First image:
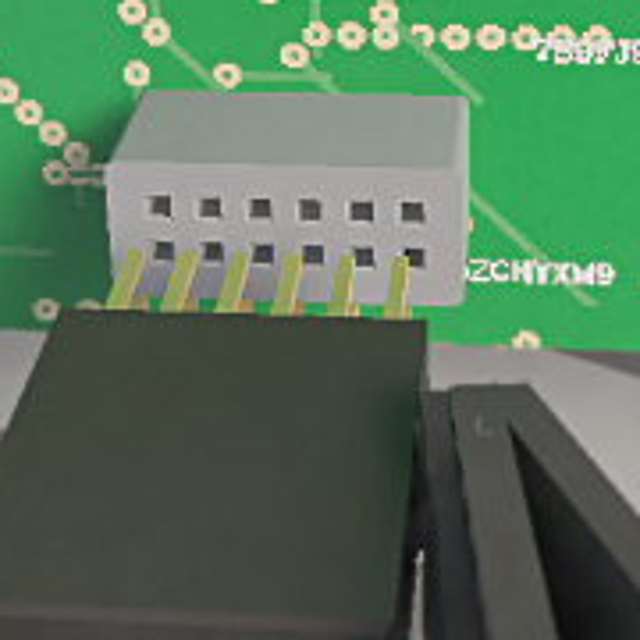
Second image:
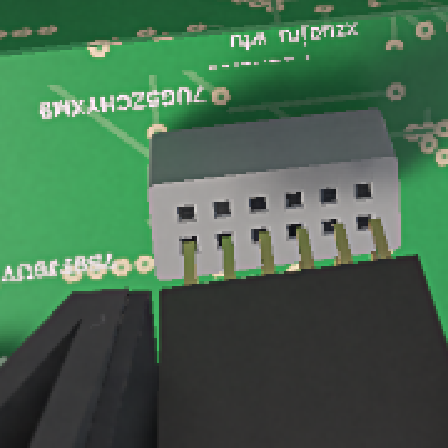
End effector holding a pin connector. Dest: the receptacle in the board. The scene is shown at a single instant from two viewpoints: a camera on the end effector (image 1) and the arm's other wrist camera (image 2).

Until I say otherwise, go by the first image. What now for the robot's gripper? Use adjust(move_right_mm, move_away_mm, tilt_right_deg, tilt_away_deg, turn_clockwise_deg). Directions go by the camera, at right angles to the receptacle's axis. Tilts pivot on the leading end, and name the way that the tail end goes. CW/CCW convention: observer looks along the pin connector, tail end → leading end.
adjust(0.1, 0.0, 0, 0, 0)
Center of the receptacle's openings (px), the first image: [284, 233]
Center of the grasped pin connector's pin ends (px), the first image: [269, 283]
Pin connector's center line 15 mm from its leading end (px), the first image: [214, 489]
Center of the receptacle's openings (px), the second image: [277, 218]
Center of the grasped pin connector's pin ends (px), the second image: [284, 251]
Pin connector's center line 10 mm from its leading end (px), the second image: [297, 339]
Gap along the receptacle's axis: 4 mm
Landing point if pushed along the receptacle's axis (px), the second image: [279, 217]
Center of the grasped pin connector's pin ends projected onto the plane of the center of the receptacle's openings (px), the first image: [282, 234]
